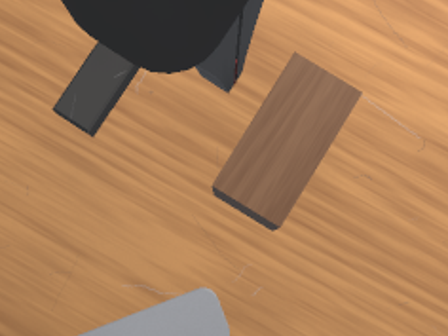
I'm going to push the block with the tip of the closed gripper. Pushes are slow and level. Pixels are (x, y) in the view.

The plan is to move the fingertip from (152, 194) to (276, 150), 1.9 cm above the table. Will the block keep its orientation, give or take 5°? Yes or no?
No
